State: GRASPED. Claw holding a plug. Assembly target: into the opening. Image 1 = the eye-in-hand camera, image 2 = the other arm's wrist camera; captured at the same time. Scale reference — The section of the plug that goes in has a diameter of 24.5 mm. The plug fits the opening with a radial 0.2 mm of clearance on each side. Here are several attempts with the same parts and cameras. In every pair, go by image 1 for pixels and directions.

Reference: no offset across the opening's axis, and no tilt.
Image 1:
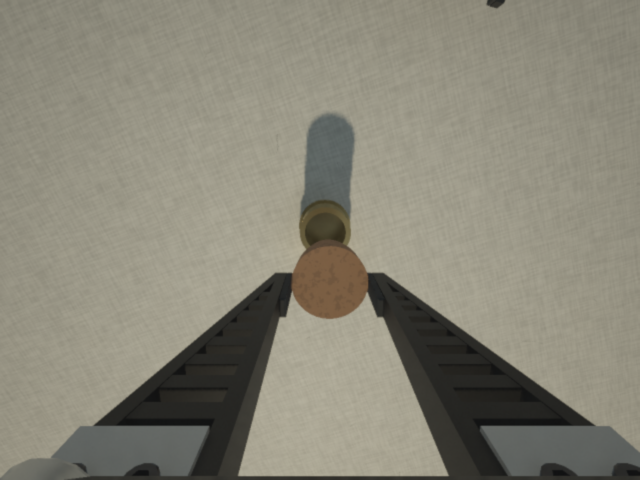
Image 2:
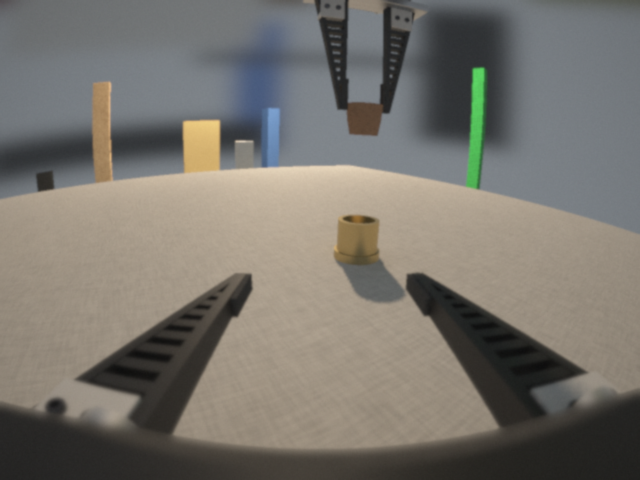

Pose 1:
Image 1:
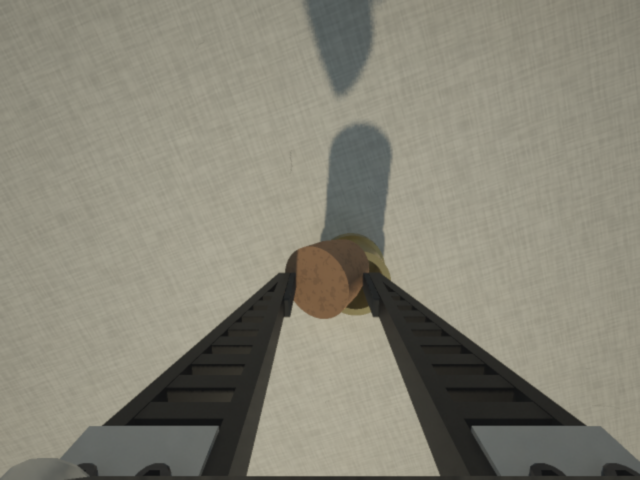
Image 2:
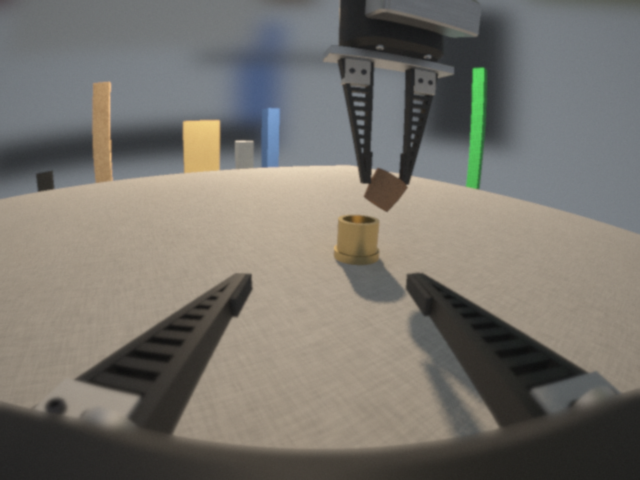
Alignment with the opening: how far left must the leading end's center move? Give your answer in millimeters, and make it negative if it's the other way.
-2.0

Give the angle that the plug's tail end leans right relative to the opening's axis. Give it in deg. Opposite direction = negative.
-32

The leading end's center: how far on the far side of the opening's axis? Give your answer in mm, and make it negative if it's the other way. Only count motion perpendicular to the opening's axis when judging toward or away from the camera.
-15.4
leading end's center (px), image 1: (345, 263)
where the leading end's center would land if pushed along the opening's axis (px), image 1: (343, 254)
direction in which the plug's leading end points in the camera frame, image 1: [0.54, -0.23, 0.81]

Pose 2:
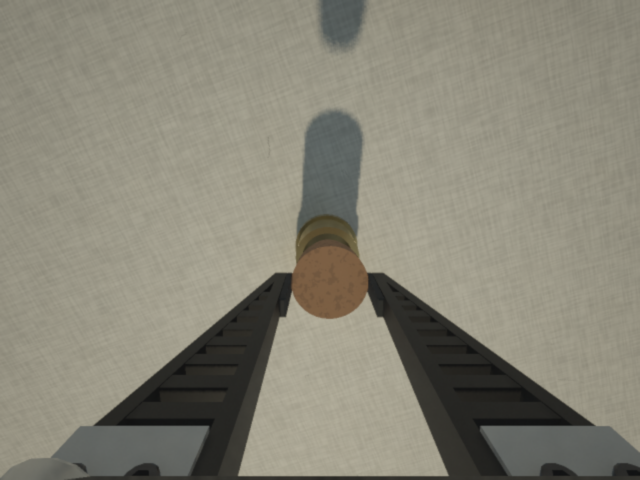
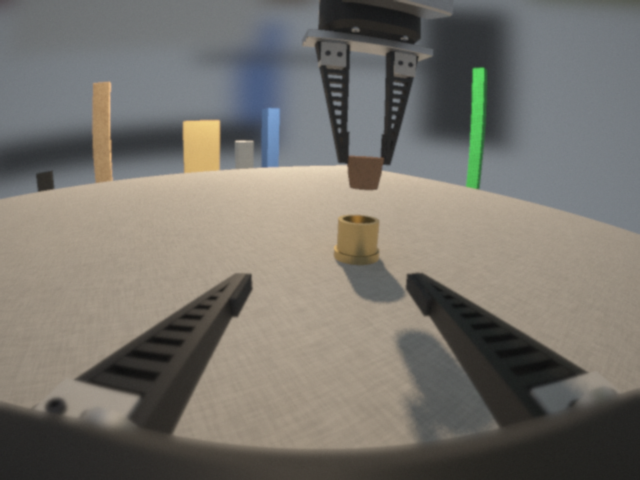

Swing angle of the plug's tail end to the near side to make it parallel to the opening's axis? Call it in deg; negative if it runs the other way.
0

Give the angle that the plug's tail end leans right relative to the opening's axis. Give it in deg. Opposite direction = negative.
0

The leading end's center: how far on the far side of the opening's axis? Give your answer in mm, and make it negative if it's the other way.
-4.9
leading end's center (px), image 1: (328, 263)
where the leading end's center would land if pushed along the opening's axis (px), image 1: (326, 248)
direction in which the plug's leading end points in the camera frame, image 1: [0.00, -0.22, 0.97]
